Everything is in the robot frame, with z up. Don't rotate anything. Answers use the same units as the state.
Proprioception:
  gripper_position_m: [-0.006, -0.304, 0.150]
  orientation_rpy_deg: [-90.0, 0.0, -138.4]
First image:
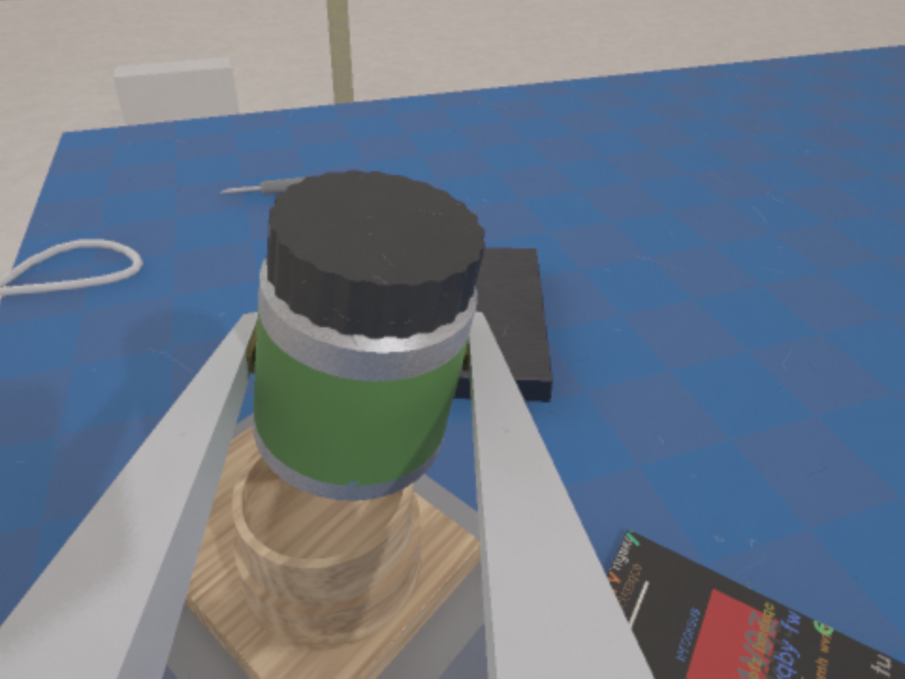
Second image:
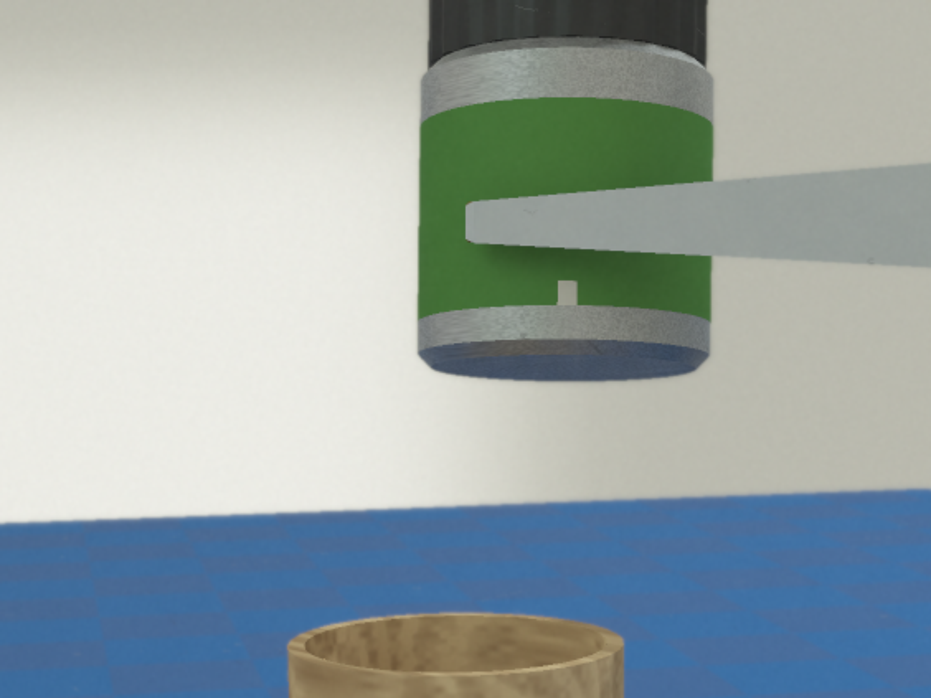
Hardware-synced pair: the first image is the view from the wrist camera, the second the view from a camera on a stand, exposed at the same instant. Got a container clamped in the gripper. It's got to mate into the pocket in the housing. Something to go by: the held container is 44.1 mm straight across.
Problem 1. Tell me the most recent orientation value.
[-90.0, 0.0, -138.4]
